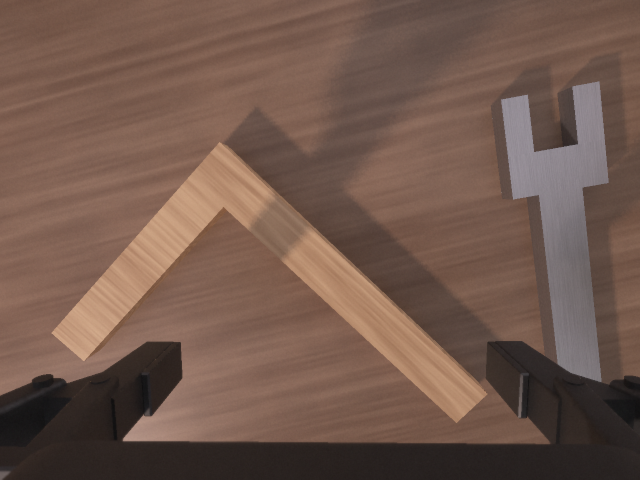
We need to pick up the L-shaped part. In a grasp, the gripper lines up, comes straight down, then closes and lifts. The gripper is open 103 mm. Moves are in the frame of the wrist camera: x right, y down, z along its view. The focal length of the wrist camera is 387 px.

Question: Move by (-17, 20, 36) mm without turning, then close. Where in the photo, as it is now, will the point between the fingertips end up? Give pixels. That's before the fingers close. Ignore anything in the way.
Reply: (290, 379)

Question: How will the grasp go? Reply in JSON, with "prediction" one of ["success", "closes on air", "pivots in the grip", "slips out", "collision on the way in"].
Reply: {"prediction": "collision on the way in"}

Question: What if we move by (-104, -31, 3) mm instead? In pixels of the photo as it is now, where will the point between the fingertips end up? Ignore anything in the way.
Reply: (33, 268)

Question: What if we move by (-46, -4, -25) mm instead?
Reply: (168, 372)

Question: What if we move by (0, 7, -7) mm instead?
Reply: (332, 387)

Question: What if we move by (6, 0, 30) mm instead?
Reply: (344, 337)

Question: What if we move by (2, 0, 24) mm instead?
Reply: (335, 341)
